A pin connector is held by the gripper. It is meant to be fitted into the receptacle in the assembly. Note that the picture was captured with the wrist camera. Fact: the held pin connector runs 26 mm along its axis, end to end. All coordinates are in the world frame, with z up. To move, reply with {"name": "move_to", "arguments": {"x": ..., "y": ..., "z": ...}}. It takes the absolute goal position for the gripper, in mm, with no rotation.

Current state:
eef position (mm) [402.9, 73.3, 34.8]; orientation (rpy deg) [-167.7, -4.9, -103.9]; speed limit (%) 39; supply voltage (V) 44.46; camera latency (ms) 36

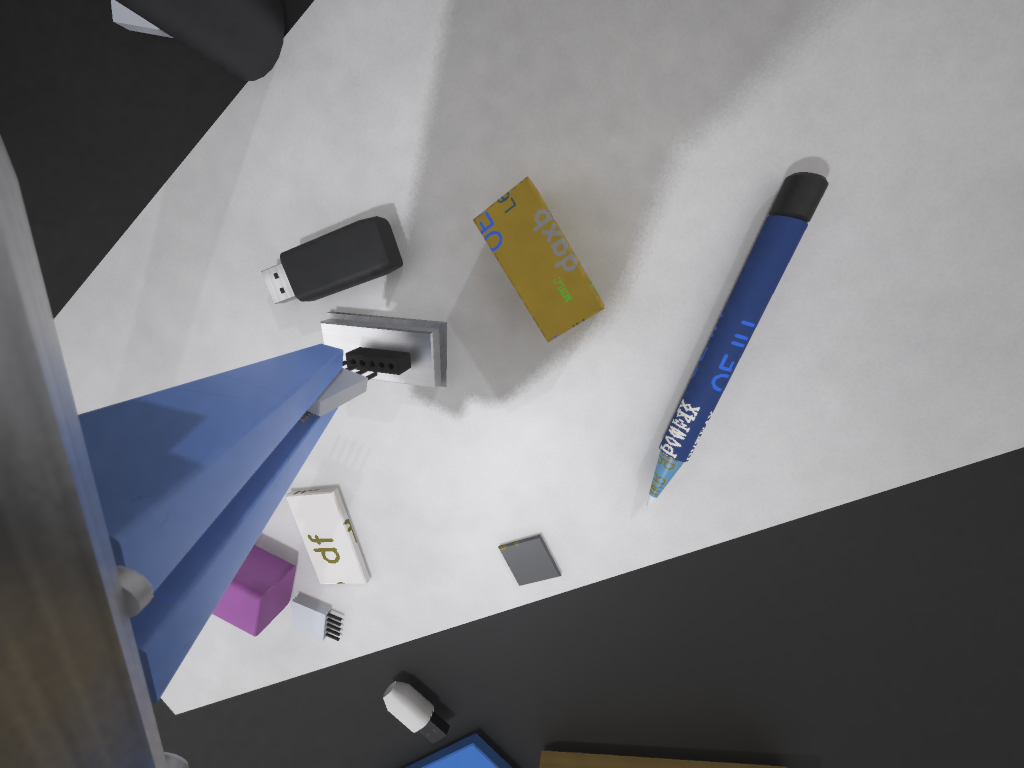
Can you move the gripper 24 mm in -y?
{"name": "move_to", "arguments": {"x": 402.9, "y": 49.3, "z": 34.8}}
